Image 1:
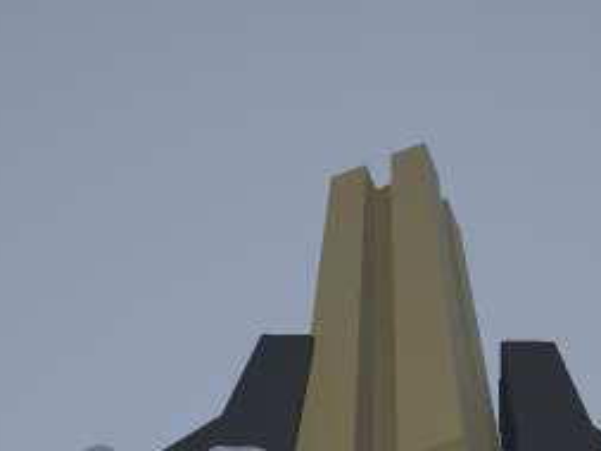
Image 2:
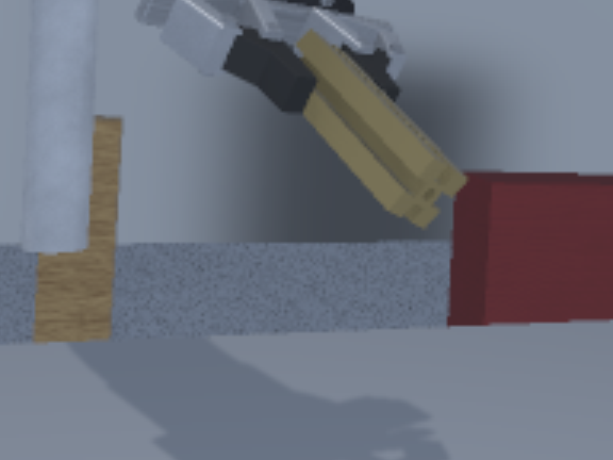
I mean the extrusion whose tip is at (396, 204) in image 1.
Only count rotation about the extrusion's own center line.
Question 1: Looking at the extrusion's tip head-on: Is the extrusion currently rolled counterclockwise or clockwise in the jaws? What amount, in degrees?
clockwise, 22°
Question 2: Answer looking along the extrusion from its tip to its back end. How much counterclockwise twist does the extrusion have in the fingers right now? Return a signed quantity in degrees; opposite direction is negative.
-22
